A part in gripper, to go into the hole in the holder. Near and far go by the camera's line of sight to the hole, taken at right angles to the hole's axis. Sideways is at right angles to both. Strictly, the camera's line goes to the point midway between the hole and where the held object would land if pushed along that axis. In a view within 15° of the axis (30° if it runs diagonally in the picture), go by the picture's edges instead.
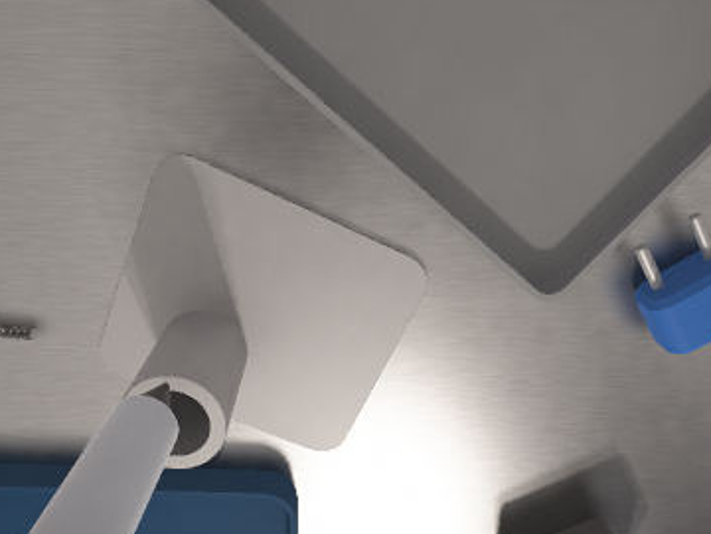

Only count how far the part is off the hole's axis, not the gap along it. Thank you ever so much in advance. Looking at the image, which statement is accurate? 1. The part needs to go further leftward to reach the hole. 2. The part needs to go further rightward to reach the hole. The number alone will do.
2

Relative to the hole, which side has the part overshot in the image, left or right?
Left

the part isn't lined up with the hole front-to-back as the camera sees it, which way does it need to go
back, away from the camera

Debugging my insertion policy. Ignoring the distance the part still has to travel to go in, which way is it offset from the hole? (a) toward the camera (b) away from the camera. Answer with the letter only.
a
